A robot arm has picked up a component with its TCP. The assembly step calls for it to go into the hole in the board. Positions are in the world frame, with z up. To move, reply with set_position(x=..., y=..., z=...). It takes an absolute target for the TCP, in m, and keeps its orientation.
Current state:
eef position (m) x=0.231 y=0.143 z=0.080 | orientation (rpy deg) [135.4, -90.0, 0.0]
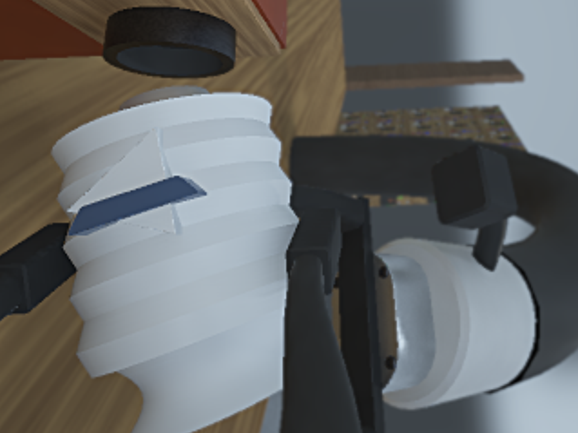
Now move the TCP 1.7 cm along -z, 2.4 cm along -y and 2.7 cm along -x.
set_position(x=0.204, y=0.119, z=0.063)
